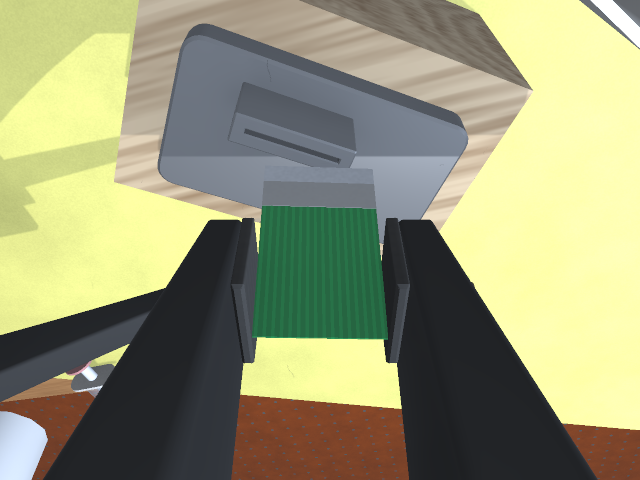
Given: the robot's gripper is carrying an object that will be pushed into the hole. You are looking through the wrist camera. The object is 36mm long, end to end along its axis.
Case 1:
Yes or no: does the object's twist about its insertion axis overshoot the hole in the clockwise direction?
No
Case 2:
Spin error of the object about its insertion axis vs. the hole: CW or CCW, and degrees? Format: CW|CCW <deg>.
CCW 17
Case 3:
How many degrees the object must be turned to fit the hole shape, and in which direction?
17° clockwise
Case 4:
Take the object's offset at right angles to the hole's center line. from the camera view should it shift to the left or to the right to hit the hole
to the left
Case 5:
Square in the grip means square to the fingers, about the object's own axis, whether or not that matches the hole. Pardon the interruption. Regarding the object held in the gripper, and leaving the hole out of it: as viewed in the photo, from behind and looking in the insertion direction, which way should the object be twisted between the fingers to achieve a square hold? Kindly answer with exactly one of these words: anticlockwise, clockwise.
anticlockwise
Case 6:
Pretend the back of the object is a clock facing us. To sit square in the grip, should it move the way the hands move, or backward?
It should move backward, 3°.
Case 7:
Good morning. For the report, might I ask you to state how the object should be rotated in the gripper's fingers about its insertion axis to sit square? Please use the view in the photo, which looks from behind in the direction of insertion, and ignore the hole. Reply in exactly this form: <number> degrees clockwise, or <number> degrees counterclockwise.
3 degrees counterclockwise
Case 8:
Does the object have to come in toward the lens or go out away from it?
out
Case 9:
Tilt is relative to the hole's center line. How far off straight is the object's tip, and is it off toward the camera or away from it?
12°, toward the camera
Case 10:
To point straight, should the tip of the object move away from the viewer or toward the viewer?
away
